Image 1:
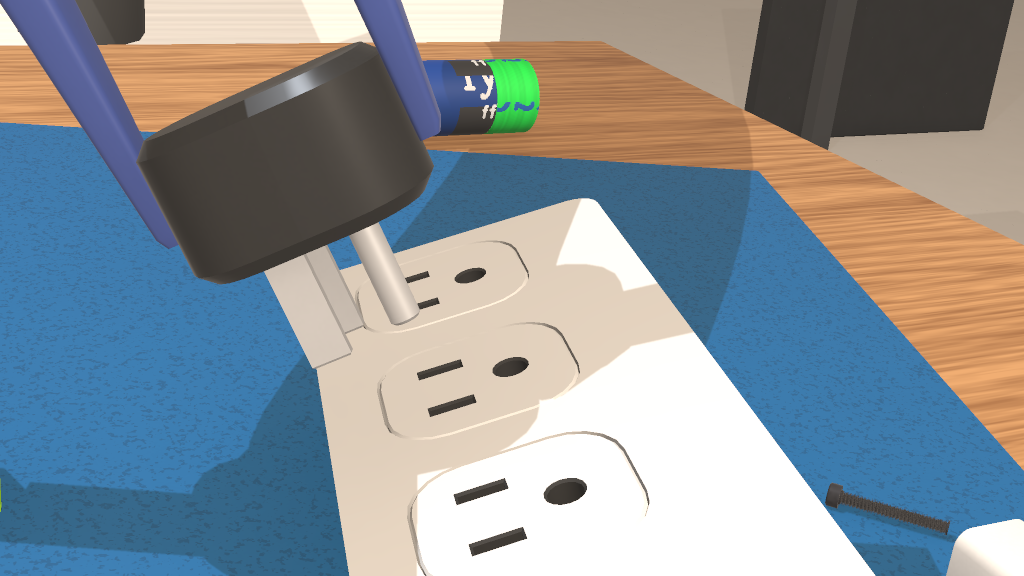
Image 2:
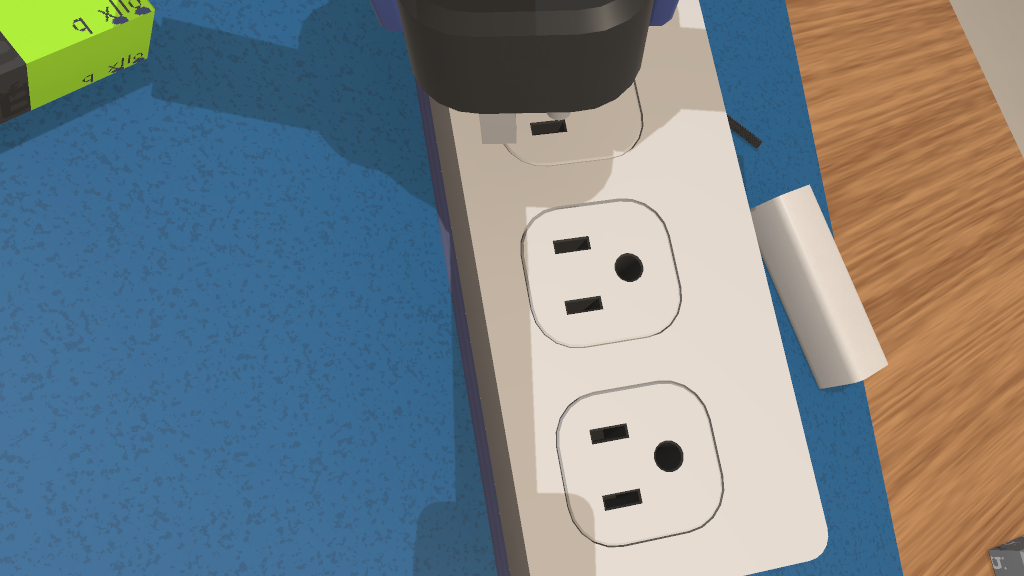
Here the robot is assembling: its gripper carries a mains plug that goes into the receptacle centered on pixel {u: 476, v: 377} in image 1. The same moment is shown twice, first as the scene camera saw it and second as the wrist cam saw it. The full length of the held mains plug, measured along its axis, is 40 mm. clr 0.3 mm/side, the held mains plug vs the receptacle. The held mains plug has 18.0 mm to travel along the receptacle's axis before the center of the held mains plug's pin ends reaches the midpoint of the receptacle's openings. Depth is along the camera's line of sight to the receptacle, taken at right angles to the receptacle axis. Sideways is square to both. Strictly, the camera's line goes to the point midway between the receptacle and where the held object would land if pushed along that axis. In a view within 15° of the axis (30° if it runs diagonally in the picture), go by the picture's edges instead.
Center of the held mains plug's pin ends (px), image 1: (371, 333)
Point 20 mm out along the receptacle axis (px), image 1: (444, 269)
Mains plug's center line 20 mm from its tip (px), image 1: (313, 214)
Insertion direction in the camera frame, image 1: [0.23, 0.87, 0.43]
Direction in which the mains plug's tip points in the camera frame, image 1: [0.40, 0.88, 0.25]
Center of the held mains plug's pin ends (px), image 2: (527, 111)
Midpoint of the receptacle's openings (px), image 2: (566, 97)
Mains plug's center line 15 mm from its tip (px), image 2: (526, 59)
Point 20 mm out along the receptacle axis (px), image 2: (589, 50)
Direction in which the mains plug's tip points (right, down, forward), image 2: [0.03, 0.38, 0.93]
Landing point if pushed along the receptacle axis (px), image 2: (512, 148)
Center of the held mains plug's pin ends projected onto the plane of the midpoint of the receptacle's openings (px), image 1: (403, 433)

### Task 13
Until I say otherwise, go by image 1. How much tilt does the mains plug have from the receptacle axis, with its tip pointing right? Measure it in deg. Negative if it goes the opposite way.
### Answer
8

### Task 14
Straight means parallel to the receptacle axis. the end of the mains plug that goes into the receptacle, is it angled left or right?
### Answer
right

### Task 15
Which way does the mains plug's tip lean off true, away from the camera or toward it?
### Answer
Toward

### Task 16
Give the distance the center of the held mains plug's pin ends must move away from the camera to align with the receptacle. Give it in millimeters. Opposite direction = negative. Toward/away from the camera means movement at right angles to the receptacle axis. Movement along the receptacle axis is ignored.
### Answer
10.2

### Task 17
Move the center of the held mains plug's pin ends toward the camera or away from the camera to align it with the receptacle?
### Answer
Away

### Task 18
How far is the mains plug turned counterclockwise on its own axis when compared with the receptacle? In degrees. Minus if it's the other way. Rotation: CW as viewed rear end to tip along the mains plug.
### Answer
-10

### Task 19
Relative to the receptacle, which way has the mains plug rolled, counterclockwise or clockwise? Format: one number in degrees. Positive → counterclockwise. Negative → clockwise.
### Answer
-10
